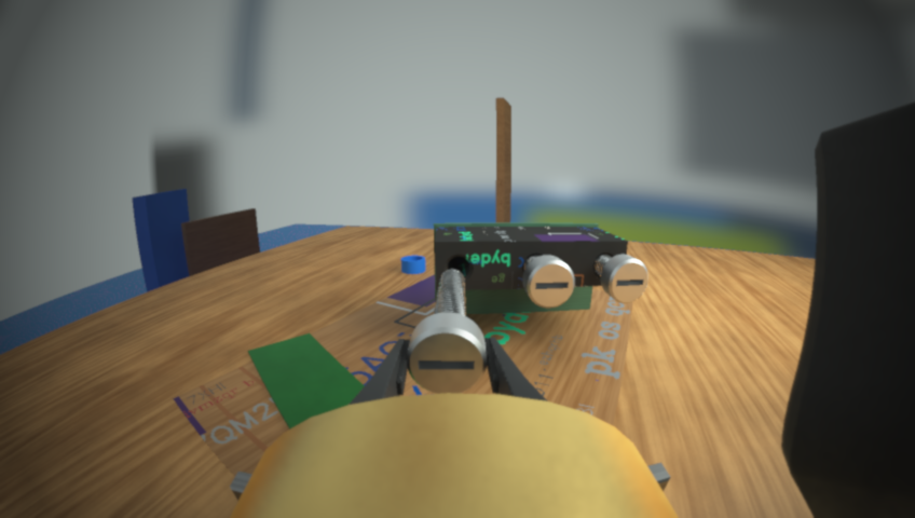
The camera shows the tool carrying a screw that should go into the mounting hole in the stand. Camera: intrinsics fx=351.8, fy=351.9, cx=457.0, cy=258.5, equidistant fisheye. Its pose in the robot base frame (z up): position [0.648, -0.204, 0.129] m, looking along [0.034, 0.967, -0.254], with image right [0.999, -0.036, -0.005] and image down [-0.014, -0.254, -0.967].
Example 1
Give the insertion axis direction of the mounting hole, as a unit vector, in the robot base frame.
[0.00, 1.00, 0.00]

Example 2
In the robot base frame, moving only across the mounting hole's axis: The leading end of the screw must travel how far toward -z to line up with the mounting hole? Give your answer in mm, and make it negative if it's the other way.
-2

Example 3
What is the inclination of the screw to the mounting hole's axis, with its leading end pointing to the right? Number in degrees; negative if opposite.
3

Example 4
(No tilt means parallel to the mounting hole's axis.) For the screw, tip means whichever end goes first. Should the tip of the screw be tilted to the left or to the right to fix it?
The tip should be tilted to the left.

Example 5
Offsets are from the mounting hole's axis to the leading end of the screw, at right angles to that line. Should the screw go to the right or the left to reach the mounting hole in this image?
The right

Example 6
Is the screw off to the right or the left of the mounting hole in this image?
The left

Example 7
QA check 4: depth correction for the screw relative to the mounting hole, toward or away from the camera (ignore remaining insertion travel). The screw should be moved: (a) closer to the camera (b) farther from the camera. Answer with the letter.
a

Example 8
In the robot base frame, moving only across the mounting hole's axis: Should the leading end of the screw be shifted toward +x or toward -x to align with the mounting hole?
+x

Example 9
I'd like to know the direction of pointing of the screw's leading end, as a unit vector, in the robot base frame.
[0.04, 1.00, 0.00]
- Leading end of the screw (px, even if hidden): (452, 280)
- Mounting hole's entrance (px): (458, 268)
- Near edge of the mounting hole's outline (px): (457, 257)
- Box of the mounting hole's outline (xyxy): [447, 257, 470, 279]
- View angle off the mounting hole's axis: 16°
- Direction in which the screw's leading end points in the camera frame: [0.01, -0.26, 0.97]

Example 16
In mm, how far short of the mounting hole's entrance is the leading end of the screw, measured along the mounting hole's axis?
Hard to tell from this far: roughly 5 to 31 mm. A closer look would settle it.
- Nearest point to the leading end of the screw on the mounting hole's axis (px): (460, 277)
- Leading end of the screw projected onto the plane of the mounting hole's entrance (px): (451, 271)
